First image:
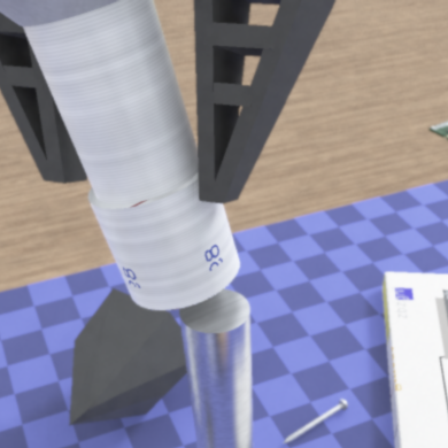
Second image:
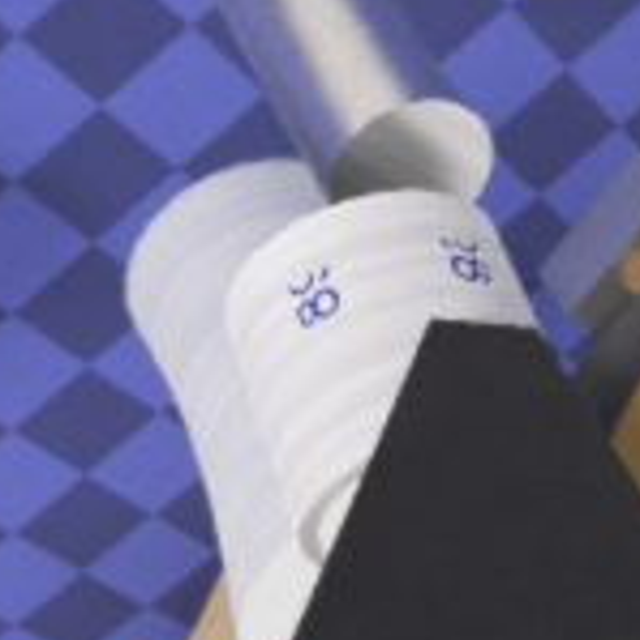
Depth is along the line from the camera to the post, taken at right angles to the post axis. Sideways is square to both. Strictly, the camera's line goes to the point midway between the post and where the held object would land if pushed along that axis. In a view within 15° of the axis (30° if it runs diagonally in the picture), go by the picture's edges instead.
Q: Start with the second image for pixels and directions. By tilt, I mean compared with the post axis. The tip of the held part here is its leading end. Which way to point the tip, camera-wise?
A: Away from the camera.
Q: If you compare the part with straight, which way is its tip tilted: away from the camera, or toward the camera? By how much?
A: Toward the camera, 12 degrees
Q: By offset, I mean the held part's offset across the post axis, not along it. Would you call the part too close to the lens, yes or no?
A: No
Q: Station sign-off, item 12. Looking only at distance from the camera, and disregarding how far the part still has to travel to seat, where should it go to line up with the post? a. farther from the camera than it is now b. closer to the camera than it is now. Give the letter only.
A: b
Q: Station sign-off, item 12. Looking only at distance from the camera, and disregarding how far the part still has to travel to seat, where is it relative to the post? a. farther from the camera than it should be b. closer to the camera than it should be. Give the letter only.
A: a
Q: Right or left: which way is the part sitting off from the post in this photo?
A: left
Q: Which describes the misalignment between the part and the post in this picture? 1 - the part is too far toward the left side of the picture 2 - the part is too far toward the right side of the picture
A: 1
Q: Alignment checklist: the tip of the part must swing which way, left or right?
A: left
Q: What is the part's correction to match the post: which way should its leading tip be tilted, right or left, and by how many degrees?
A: Left, 7 degrees
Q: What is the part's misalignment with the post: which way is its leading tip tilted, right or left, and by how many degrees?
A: Right, 7 degrees
